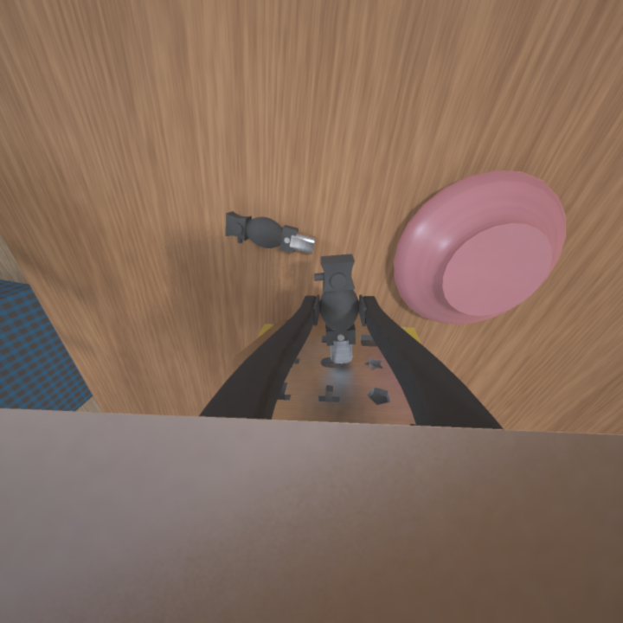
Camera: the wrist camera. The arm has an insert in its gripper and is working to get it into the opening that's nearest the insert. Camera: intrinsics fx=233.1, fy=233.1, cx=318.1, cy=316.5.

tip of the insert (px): x=341, y=358
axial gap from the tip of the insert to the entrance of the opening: 3.3 mm
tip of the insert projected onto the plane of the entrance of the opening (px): x=341, y=362
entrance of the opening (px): x=331, y=362

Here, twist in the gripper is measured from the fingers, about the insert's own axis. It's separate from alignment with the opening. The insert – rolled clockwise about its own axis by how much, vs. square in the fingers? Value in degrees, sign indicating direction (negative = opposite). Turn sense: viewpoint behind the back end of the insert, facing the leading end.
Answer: -3
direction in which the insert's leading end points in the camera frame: [0.09, 0.85, 0.52]

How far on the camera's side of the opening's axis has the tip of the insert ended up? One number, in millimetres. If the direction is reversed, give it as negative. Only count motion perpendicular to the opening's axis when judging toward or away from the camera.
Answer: 0.2
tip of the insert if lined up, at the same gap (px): x=331, y=358
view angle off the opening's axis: 48°

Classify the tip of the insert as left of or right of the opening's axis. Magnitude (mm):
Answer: right, 6.0 mm

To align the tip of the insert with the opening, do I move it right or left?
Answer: left

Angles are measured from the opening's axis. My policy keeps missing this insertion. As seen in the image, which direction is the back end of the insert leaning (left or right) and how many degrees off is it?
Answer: Left, 3 degrees

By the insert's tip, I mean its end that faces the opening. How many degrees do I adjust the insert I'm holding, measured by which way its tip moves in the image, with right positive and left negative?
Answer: -3°
